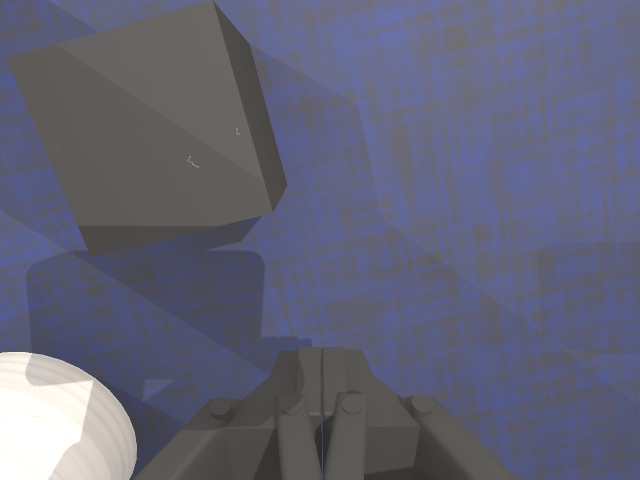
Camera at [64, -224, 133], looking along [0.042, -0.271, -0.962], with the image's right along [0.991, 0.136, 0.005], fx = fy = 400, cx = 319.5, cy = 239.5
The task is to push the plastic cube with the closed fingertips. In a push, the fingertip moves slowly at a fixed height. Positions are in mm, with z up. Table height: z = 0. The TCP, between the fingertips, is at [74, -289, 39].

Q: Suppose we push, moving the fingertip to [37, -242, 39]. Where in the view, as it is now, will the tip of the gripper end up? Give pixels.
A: [191, 189]

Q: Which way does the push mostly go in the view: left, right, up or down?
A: up

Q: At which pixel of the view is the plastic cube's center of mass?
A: [180, 136]

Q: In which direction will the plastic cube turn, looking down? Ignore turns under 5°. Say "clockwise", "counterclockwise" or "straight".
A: straight

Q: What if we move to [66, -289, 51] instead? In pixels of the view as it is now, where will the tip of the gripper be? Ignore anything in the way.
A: [286, 405]

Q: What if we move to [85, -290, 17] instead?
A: [352, 344]

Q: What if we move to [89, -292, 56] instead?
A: [384, 438]

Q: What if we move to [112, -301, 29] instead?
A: [436, 406]

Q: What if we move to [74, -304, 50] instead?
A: [313, 456]

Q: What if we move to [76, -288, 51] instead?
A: [329, 405]

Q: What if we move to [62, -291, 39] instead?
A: [276, 378]
